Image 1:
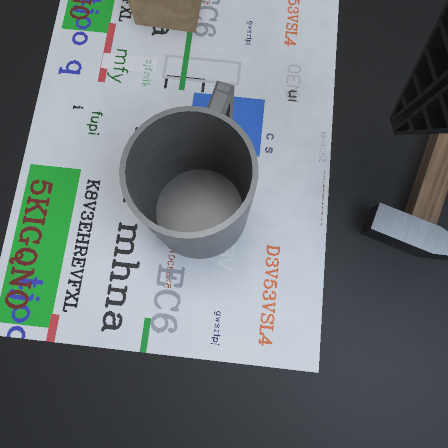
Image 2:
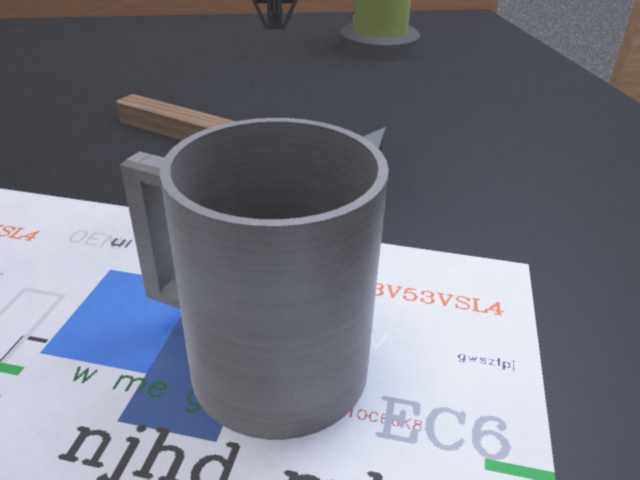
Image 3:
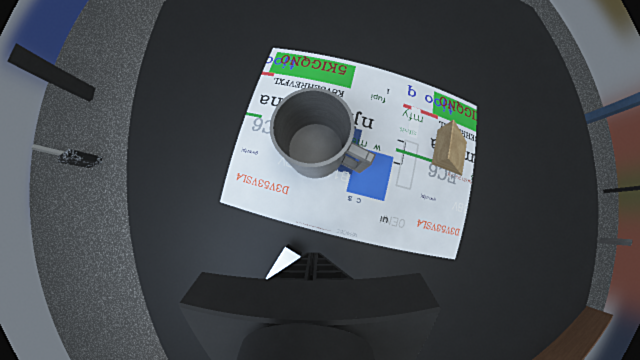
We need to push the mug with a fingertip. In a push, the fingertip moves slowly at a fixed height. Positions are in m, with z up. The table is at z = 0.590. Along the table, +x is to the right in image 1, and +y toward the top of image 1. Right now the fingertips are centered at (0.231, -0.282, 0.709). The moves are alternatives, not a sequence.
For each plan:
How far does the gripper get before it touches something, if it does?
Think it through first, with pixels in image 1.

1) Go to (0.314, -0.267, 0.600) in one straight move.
Path of the gripper's tip: (396, 126) to (432, 169)
Height above the table: 0.119 m to 0.010 m
After 0.129 m, a finger hits the hammer at (433, 163).
Answer: About 0.129 m

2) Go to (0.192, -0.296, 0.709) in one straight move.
Path of the gripper's tip: (396, 126) to (326, 150)
Height above the table: 0.119 m to 0.119 m
Nothing is in the way.
Answer: All the way

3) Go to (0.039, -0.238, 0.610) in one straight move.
Path of the gripper's tip: (396, 126) to (106, 132)
Height above the table: 0.119 m to 0.020 m
After 0.097 m, a finger hits the mug at (246, 134).
Answer: About 0.097 m
